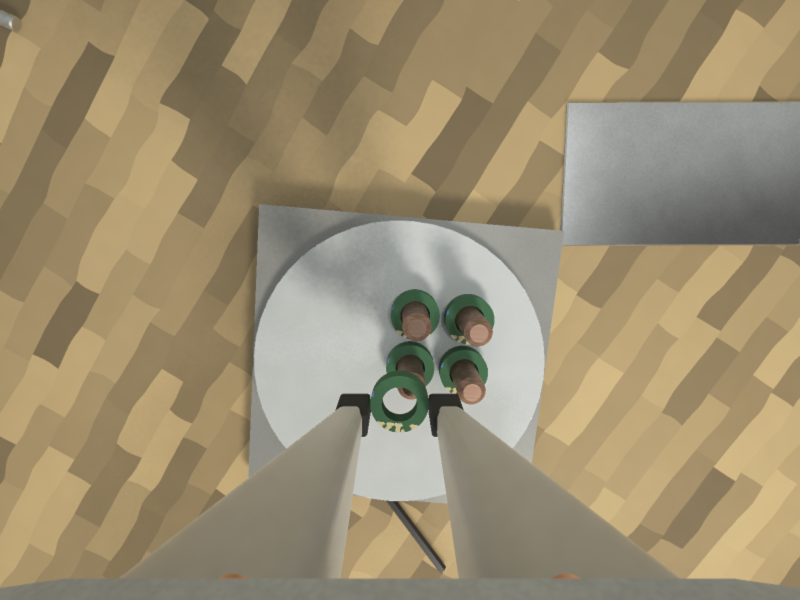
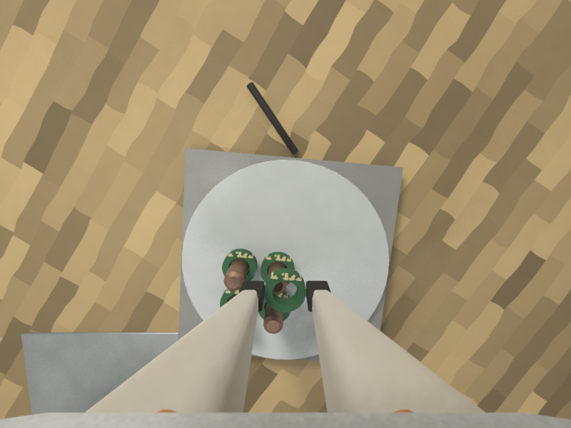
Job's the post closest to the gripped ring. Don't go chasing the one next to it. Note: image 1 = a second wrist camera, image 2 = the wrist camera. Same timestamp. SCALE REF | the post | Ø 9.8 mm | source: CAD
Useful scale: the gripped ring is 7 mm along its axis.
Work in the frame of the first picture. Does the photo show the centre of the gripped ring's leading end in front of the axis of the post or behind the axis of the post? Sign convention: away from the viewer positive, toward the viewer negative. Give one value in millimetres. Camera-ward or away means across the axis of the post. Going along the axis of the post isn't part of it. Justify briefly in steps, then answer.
The first picture: leading end at (399, 397), post at (411, 387)
The second picture: leading end at (285, 286), post at (276, 285)
Let g be the gap along the axis, d the offset away from the first picture's camera, and s the offset to the right in the first picture
s ≈ -4.1 mm
In the first picture it looks 2.9 mm out along the axis: 0.34 g + 0.94 d + 0.03 s = 2.9
In the second picture it looks 0.1 mm out along the axis: 0.36 g - 0.93 d + 0.1 s = 0.1
Solving: g = 5.0 mm, d = 1.4 mm
So: 1.4

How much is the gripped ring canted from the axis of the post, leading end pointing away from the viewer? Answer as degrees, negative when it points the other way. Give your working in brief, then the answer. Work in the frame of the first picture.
If it were straight, the gripped ring would be seen about 21° from end-on
It's seen about 19° from end-on
Its back end leans 21 - 19 = 2° toward the viewer, so its leading end points away from the viewer
So: 2
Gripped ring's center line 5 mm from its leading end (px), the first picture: (399, 402)
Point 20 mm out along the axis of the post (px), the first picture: (413, 410)
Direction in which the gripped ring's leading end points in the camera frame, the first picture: [0.01, -0.12, 0.99]
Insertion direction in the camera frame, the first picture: [0.00, -0.16, 0.99]
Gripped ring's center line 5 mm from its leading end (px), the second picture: (285, 291)
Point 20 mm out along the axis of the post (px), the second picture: (275, 303)
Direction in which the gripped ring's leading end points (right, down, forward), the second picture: [-0.01, -0.19, 0.98]
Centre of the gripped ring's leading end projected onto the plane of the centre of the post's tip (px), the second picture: (285, 282)
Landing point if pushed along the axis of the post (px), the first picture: (399, 392)

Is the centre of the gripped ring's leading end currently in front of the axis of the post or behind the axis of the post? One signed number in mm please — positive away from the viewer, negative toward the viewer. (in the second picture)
-1.7

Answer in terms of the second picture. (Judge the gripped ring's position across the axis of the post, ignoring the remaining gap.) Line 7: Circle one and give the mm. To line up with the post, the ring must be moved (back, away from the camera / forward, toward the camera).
Back, away from the camera, 1.7 mm

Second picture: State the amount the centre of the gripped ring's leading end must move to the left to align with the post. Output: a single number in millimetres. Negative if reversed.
3.9

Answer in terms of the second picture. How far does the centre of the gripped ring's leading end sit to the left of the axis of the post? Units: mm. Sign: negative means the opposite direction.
-3.9
